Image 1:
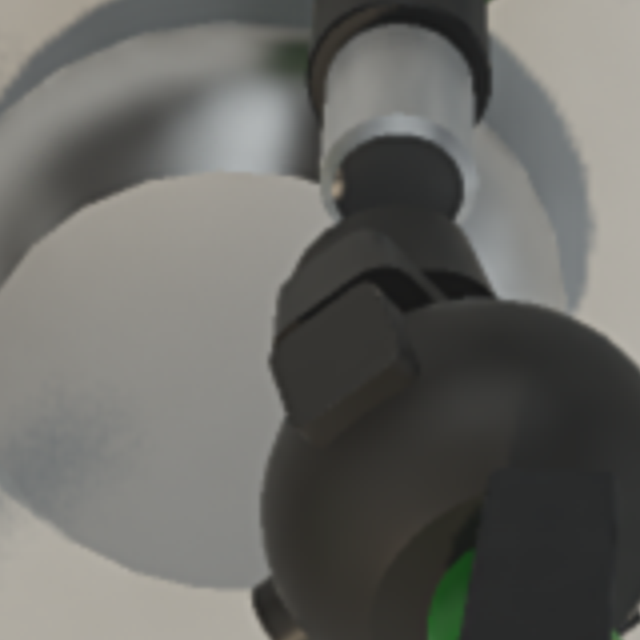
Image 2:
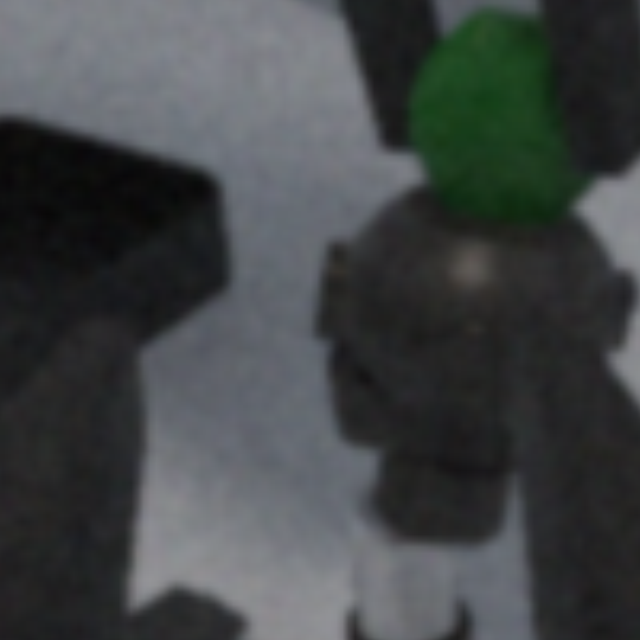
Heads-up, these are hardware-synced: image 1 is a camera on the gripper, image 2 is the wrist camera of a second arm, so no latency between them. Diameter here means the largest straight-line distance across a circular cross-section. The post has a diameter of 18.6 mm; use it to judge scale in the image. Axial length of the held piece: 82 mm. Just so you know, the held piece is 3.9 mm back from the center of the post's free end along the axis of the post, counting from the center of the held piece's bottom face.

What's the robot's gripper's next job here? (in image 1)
Tilt the held piece's back end 15 deg left and 4 deg to the near side, pivoting on its leading end. Shift the held piece 1.7 mm right and 10.4 mm to the near side. Then push it straight on.

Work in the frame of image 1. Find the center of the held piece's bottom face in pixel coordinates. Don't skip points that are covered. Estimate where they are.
(382,283)

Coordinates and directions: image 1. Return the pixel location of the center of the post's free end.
(398,190)

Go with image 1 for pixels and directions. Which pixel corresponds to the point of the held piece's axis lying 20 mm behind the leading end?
(427,387)

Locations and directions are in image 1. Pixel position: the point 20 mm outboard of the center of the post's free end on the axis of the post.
(397,282)

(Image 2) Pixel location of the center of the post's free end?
(398,504)

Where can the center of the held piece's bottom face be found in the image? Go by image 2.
(438,513)

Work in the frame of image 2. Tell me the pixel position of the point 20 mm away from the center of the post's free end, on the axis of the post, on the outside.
(391,409)

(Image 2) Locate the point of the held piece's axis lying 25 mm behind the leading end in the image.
(464,379)

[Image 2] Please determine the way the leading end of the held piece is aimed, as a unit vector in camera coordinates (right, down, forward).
[-0.15, 0.86, 0.49]

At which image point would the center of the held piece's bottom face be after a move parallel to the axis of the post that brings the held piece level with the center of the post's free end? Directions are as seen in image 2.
(439,531)

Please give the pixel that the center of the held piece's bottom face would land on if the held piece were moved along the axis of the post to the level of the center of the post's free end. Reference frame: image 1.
(383,265)
